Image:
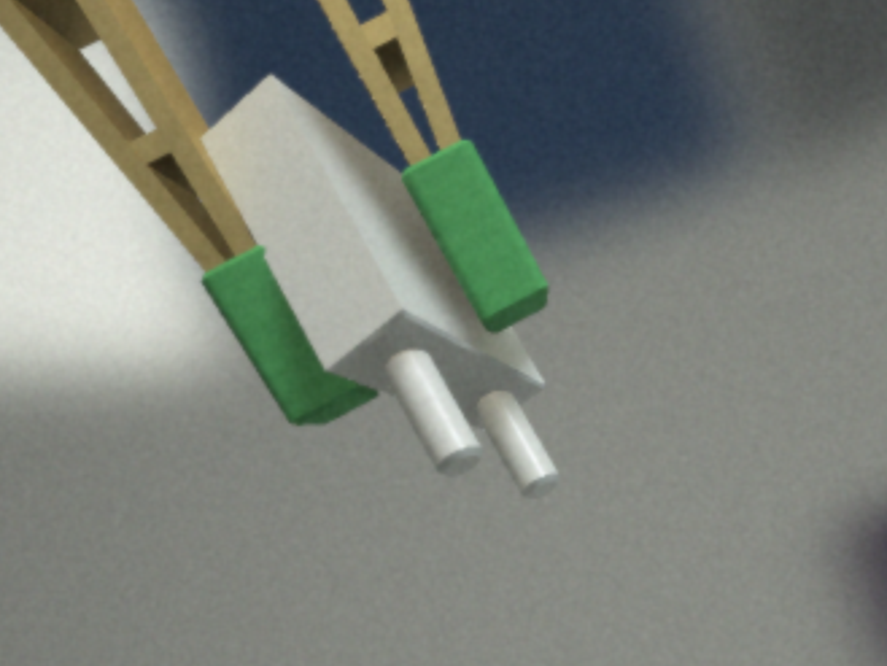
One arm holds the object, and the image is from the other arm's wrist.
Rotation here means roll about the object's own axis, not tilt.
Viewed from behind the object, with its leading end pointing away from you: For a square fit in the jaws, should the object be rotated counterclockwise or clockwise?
counterclockwise

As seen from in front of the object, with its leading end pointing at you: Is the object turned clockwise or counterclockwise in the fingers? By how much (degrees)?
17° counterclockwise

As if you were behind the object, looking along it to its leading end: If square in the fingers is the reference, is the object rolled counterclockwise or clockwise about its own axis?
clockwise

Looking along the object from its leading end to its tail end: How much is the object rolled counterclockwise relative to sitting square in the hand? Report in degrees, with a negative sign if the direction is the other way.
+17
